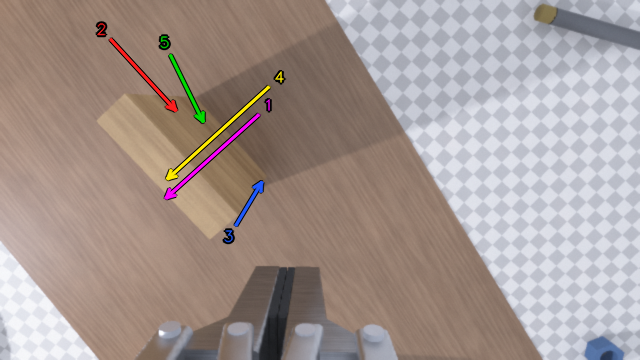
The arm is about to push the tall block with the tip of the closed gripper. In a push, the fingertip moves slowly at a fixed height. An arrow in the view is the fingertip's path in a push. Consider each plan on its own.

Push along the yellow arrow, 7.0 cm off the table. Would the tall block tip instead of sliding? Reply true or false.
true

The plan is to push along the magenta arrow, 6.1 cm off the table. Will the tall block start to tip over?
Yes
